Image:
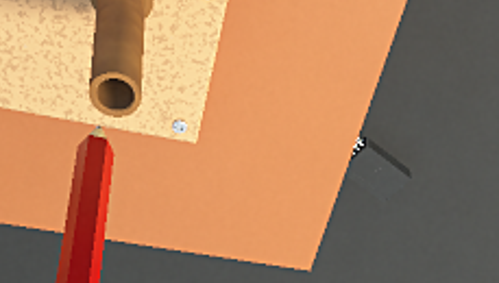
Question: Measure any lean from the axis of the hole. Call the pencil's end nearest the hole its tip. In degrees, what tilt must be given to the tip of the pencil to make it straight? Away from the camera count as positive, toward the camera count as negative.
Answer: -7°

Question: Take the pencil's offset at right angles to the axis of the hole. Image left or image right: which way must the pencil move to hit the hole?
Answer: Image right

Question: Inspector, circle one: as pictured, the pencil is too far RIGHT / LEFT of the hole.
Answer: Left

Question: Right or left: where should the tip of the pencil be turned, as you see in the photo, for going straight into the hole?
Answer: left
